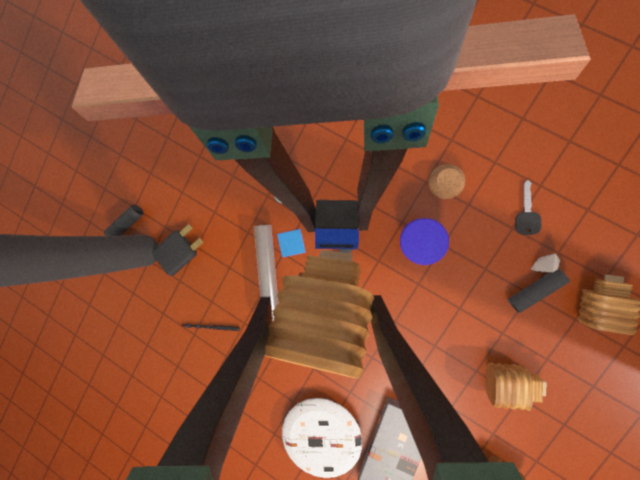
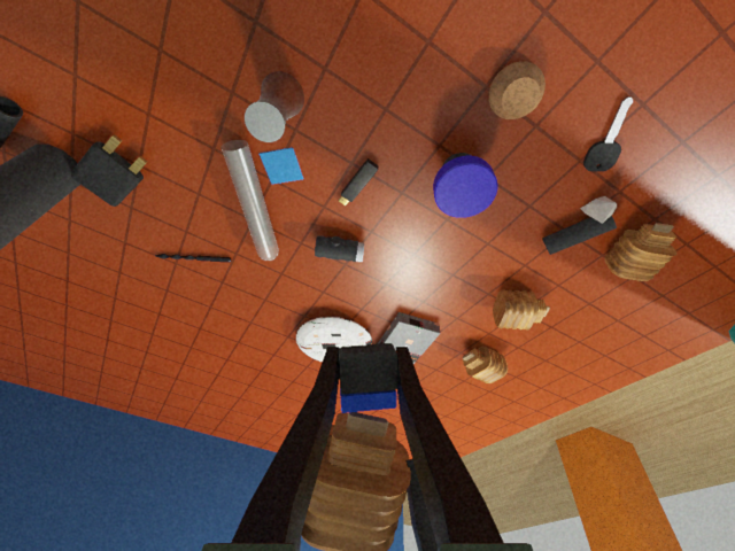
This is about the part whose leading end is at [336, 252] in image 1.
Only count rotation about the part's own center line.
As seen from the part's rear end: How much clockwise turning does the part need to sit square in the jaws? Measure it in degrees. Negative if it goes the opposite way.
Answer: 12

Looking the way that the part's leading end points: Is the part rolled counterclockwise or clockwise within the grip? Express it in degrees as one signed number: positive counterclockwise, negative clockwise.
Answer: 12

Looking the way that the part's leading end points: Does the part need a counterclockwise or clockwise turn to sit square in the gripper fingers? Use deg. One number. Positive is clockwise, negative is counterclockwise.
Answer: 12
